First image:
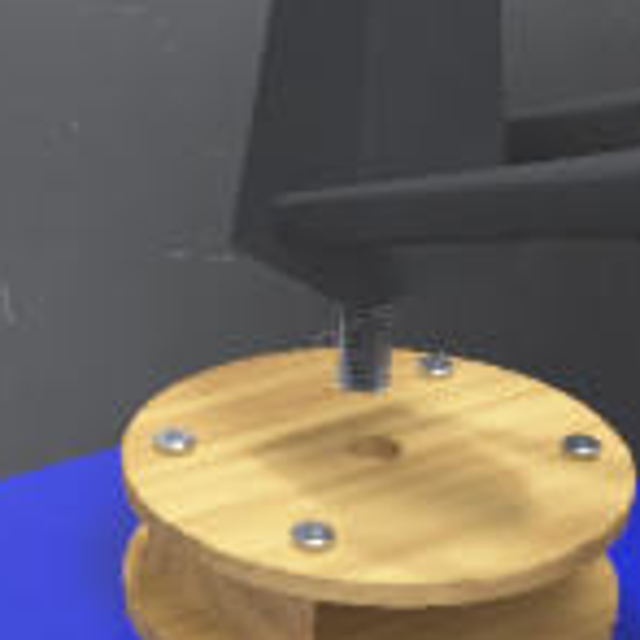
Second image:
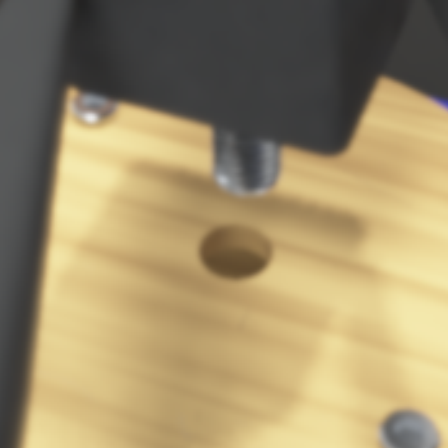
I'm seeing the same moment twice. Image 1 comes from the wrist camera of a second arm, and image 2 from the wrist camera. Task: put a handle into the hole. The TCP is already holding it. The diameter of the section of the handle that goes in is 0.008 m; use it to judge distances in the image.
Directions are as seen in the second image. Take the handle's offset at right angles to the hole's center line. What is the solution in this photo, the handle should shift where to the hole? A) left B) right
A

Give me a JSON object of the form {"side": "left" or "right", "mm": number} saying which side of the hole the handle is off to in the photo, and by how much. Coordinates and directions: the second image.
{"side": "right", "mm": 1}

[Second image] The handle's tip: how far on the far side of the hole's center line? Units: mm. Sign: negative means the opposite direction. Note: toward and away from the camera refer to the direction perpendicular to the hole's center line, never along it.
+3

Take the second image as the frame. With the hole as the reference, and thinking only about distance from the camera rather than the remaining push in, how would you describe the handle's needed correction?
Closer to the camera

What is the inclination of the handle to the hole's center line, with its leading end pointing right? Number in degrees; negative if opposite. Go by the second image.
0
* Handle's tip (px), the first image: [362, 384]
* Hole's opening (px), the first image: [374, 448]
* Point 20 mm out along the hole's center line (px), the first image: [383, 321]
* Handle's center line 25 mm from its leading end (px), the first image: [372, 219]
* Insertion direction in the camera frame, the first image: [-0.03, 0.85, 0.52]
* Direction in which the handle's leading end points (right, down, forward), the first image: [-0.04, 0.85, 0.52]
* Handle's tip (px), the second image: [246, 173]
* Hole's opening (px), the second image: [235, 251]
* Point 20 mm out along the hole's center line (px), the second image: [235, 119]
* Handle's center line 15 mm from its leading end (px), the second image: [247, 70]
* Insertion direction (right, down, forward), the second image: [0.04, 0.84, 0.54]
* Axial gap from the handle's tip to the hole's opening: 9 mm
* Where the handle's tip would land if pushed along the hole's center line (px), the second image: [246, 229]
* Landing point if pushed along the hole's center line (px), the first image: [359, 438]
